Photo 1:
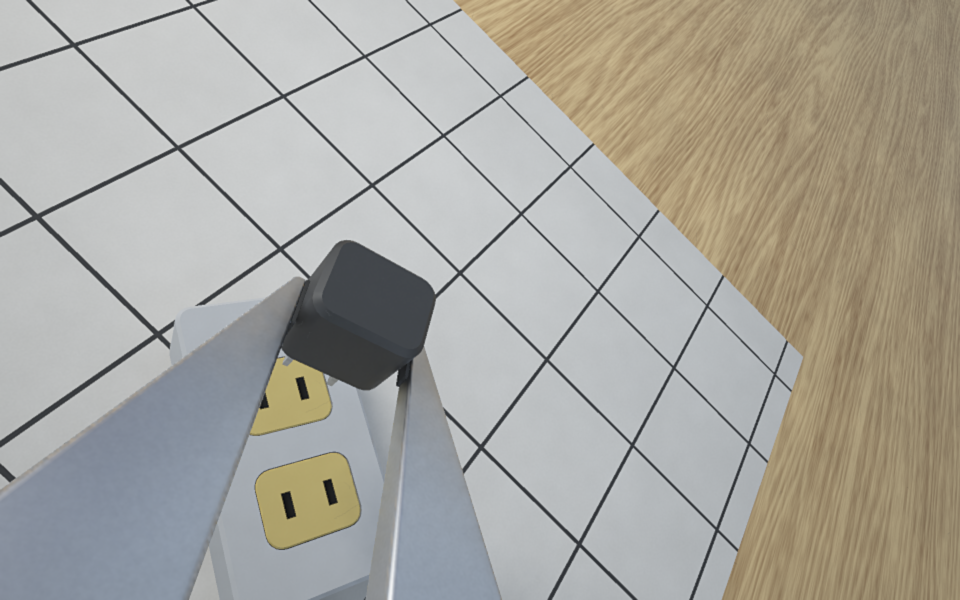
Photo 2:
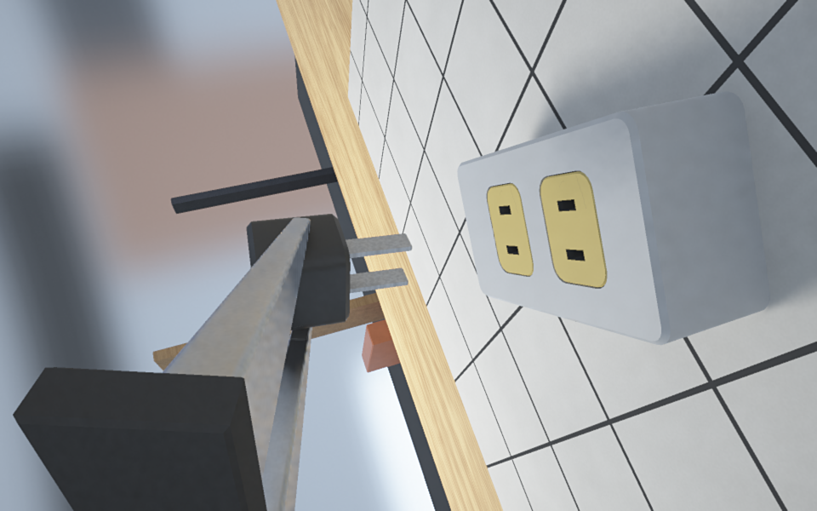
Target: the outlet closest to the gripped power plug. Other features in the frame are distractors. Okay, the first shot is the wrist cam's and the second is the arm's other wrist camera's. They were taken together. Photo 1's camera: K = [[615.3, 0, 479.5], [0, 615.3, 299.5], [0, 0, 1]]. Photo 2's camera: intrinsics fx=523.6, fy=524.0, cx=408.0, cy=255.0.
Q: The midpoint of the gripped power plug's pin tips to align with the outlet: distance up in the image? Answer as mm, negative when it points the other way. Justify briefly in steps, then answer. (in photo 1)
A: Tip at (310, 365), outlet at (282, 392)
Gap along the axis ≈ 35.0 mm
Pushed straight in, it lands at (283, 404)
Its miss has a component of 11.6 px down in the image
Scale that way ≈ 3.1 px/mm
Offset = 11.6 / 3.1 = 3.7 mm
=> 3.7
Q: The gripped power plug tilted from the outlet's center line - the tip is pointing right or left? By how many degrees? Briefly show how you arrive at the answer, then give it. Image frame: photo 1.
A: Tip at (310, 365)
30 mm back along its center line: (356, 319)
If it were straight, that would be at (342, 321)
The difference has a component of 14.1 px right
At about 4.34 px/mm, that's 14.1 / 4.34 = 3.2 mm
Its back end leans asin(3.2 / 30) = 6° that way, so its tip points left
=> 6° left
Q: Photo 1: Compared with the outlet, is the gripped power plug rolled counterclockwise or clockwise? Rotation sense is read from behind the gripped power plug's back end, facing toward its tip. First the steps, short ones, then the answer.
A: Across its tip, its midline runs from (285, 354) to (334, 376)
Matched to the outlet, that would run from (284, 369) to (335, 362)
So it's rolled about 35° clockwise
=> clockwise
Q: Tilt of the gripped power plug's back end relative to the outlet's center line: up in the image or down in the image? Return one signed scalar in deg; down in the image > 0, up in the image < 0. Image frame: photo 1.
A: -2
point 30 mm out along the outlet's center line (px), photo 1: (305, 358)
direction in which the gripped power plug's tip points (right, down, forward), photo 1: [-0.55, 0.43, 0.71]
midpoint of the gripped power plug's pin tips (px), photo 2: (407, 259)
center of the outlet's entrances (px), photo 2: (508, 230)
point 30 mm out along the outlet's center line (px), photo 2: (419, 252)
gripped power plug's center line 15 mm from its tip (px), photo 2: (356, 265)
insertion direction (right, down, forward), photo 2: [0.94, -0.23, 0.26]
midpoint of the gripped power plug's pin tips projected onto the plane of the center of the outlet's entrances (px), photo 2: (514, 232)
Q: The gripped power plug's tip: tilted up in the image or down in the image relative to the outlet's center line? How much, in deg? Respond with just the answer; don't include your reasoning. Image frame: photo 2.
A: 7° down
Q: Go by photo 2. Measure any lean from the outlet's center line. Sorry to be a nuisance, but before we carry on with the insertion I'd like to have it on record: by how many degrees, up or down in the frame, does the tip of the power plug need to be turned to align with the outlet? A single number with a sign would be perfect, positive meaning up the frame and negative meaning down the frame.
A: +7°
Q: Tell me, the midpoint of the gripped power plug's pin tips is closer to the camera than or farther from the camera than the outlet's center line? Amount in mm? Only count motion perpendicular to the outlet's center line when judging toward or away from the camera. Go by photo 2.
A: 3.6 mm closer
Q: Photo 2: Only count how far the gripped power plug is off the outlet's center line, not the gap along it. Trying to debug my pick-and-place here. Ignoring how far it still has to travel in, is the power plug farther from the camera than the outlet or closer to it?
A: Closer
